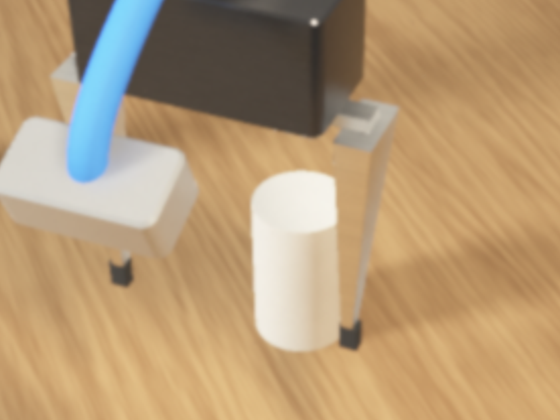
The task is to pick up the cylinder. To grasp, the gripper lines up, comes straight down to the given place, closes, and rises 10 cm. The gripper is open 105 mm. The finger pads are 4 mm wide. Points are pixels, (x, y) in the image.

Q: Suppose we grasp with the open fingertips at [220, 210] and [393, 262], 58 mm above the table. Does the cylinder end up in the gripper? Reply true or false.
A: true
